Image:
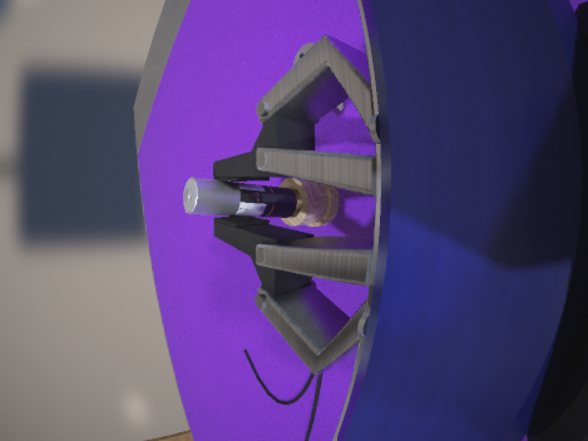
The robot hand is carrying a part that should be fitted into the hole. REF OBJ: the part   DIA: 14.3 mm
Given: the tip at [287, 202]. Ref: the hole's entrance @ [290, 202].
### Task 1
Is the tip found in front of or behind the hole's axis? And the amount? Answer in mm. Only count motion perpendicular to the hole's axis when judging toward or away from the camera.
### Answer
6 mm in front
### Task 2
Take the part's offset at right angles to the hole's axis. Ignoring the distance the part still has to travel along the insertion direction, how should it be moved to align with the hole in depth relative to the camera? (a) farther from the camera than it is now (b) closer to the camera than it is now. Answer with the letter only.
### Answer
a
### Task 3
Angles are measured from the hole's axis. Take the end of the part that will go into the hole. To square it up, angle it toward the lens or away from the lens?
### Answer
Toward the lens
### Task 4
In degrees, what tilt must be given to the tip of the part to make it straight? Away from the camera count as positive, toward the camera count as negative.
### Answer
-2°
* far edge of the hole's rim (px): [281, 202]
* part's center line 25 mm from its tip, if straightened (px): [242, 205]
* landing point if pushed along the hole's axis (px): [298, 202]
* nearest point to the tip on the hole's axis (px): [279, 202]
